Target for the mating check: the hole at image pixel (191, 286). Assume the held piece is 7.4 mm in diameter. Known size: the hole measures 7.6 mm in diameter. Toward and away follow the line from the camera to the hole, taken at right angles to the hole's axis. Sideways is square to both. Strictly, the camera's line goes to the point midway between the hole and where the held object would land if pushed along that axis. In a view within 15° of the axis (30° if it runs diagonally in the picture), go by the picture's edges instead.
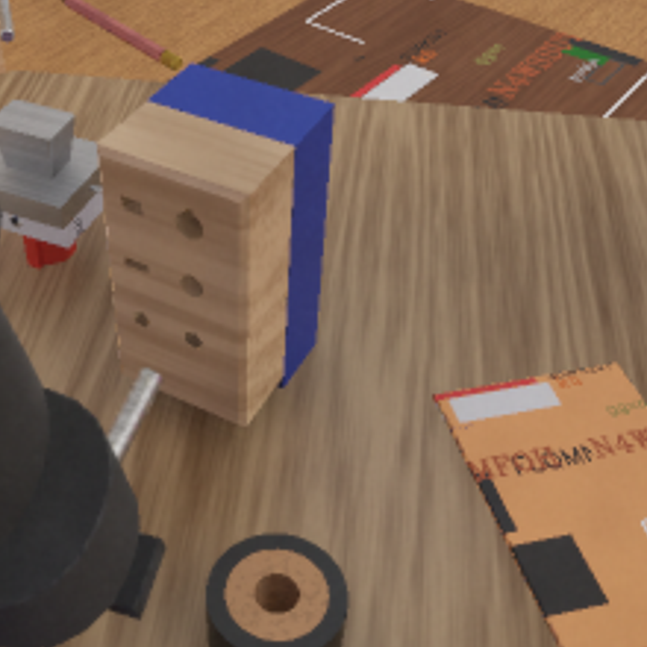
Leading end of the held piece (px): (152, 374)
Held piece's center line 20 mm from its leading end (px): (121, 434)
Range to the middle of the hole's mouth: 28.2 cm
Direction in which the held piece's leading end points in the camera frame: [0.39, -0.80, 0.46]
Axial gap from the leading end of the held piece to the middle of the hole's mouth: 19 mm
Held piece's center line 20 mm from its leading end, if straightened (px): (112, 421)
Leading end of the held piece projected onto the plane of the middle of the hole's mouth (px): (187, 334)
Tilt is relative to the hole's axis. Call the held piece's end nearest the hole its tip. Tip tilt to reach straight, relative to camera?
11° away from the camera.
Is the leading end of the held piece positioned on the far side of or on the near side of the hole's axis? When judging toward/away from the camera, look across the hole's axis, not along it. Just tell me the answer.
Far side
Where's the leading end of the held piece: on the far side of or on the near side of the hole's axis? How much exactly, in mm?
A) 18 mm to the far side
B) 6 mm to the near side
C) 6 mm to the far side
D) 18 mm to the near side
A
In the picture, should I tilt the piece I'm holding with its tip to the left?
No
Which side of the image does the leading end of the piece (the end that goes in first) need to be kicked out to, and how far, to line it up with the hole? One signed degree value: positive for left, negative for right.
-13°
